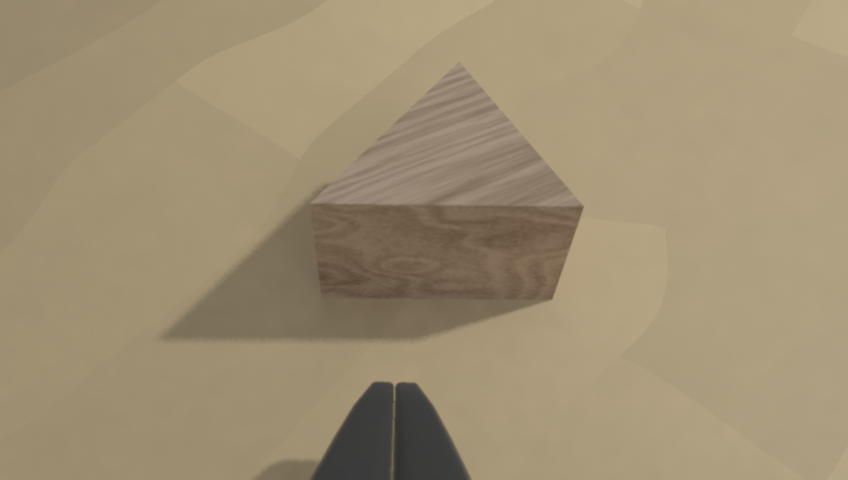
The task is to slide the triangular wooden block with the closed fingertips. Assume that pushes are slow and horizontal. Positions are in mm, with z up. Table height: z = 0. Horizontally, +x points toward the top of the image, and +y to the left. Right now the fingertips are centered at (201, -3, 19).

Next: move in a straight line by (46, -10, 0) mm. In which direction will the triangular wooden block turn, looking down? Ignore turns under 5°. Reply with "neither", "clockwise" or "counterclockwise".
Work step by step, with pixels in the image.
The push goes from (394, 400) to (438, 231).
In the image, it goes mostly up.
The center of mass is at (446, 204).
The push's line passes through the center of mass.
Pushing up, through the center of mass, slides it with almost no turn.
Answer: neither
